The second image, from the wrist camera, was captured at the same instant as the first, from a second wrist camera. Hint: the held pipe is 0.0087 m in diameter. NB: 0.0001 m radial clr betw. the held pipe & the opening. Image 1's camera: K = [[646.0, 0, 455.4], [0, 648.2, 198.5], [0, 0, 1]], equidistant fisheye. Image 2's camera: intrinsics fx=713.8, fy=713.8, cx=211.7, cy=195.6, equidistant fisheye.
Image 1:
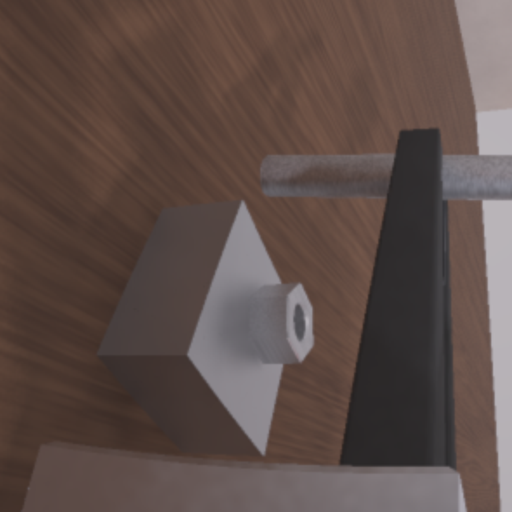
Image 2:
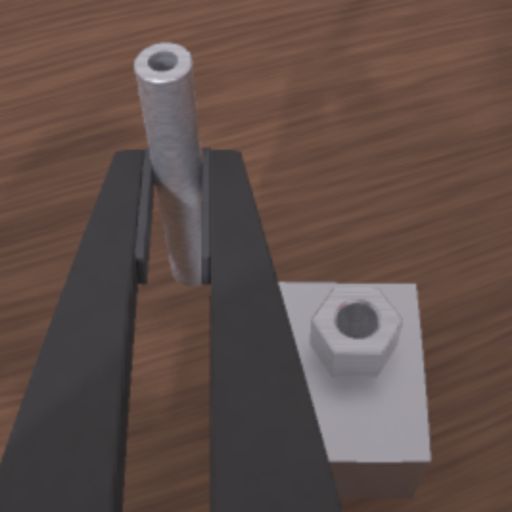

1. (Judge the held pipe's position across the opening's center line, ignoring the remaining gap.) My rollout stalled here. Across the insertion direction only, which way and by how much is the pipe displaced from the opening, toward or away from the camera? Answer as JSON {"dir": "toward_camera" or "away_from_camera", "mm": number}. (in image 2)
{"dir": "away_from_camera", "mm": 13}

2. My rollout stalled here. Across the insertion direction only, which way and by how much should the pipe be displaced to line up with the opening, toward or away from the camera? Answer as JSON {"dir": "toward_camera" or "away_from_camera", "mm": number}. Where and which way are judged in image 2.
{"dir": "toward_camera", "mm": 13}

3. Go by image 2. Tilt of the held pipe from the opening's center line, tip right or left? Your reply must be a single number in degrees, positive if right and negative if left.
-1.8

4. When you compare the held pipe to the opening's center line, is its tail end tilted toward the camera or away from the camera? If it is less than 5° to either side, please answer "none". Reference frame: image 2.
toward

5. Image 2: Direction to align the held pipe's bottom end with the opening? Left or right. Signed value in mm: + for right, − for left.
35

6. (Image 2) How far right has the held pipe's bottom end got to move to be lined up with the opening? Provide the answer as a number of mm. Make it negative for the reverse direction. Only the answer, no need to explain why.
35
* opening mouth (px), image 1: x=301, y=322
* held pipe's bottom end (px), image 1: x=269, y=175
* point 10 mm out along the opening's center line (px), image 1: x=341, y=320
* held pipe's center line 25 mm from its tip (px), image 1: x=381, y=176
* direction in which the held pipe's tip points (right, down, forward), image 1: [-0.98, -0.02, 0.17]
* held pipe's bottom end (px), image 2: x=191, y=268
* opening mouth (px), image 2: x=357, y=318
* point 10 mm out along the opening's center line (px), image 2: x=361, y=290
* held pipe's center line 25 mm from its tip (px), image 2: x=182, y=200
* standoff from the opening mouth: 2 mm
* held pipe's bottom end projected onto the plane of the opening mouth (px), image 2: x=192, y=273
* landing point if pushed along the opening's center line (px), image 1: x=261, y=176
